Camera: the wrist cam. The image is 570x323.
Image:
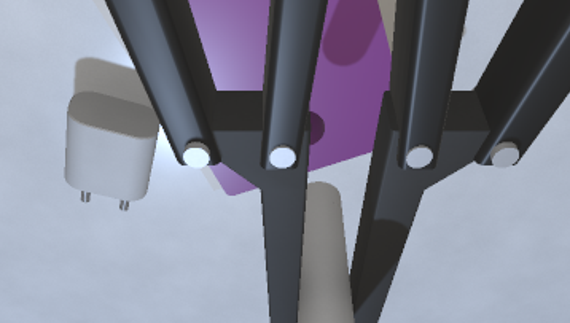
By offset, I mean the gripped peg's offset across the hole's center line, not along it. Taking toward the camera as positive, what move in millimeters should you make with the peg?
-3.2 mm
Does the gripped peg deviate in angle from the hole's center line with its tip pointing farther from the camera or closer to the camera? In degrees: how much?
0°
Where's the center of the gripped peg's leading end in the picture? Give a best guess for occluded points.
[316, 195]
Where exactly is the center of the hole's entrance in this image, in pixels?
[303, 129]
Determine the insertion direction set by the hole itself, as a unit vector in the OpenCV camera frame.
[0.00, -0.79, 0.62]
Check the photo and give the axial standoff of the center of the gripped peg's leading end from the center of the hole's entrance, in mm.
38.1
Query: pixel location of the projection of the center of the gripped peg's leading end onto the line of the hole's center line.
[308, 203]
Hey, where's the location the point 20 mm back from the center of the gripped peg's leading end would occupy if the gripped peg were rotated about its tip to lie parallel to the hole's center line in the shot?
[320, 243]
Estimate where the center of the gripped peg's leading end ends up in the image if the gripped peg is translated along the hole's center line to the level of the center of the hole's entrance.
[311, 120]
